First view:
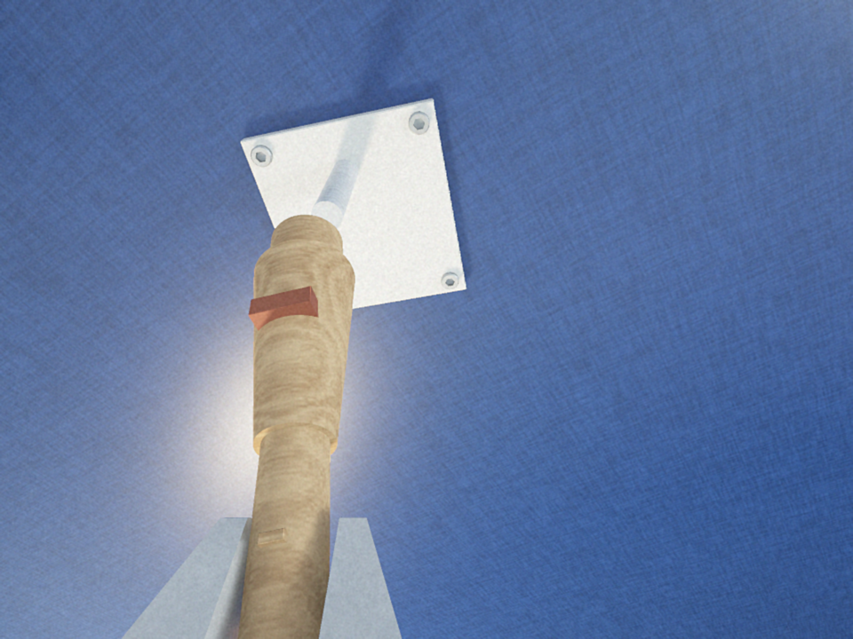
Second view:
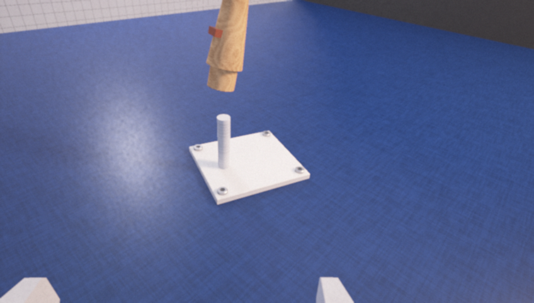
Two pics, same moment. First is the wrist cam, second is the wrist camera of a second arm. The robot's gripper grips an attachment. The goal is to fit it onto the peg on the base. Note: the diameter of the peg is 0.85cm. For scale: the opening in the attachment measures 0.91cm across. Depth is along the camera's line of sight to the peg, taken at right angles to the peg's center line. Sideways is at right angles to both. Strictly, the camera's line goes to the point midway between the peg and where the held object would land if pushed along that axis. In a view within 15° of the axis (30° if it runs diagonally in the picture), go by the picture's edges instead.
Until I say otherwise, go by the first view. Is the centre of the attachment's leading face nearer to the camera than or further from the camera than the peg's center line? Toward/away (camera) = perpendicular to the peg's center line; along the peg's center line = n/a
Nearer

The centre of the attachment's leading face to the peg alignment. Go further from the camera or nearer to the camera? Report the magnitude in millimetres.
1.2 mm further

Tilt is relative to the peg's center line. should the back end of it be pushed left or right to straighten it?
left

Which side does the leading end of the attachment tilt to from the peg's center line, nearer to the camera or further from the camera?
Nearer
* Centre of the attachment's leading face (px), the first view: [307, 243]
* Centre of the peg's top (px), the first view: [326, 216]
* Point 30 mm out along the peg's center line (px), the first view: [304, 268]
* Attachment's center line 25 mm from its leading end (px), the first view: [303, 319]
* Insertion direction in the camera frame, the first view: [-0.01, -0.56, 0.83]
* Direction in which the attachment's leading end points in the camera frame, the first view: [-0.13, -0.71, 0.69]
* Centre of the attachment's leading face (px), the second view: [220, 87]
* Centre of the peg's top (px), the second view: [223, 117]
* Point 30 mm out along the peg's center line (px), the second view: [223, 72]
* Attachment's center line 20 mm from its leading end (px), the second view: [226, 53]
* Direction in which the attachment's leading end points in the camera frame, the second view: [-0.23, 0.89, 0.40]
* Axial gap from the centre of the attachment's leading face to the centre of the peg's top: 20.7 mm
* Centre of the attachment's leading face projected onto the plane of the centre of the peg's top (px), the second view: [221, 118]
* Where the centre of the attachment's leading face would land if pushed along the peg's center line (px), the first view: [322, 210]
